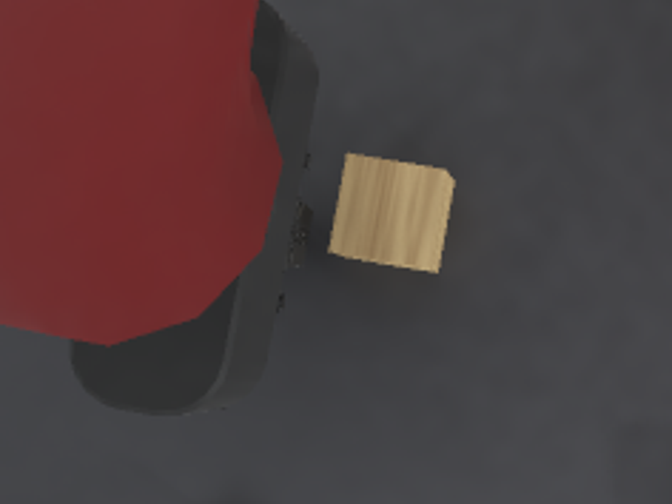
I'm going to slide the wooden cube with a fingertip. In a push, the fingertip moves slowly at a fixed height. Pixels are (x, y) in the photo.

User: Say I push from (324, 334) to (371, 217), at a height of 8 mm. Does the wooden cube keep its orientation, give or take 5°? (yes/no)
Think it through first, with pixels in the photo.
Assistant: In the photo, it goes mostly up.
The center of mass is at (393, 214). Projected to the push's height, it's at (397, 216).
The push's line passes left of the center of mass.
Pushing up, left of the center of mass, turns it clockwise.
Answer: no
